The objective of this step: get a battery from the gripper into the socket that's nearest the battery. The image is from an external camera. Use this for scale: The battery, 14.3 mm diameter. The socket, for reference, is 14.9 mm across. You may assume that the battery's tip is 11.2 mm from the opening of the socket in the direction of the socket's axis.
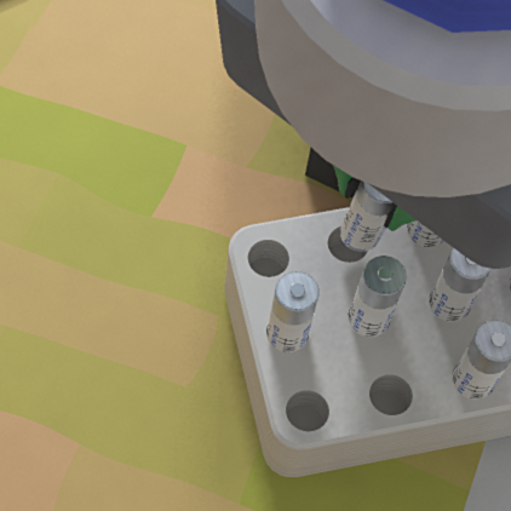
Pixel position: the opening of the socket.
(348, 243)

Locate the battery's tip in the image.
(360, 232)

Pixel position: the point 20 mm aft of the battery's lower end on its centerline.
(369, 213)

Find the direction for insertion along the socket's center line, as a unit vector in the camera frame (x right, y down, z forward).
[-0.01, 0.37, 0.93]

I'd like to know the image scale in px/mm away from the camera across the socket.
2.5

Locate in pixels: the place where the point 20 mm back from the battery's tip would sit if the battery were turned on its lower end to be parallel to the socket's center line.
(368, 205)

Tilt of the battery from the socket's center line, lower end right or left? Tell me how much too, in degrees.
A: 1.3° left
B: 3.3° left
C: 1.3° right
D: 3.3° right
B

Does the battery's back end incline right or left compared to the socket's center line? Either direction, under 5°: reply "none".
none

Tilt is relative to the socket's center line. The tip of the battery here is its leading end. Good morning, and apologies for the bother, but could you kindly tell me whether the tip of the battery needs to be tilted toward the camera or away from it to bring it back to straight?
Toward

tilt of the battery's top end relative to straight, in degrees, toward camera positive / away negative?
+8.0°
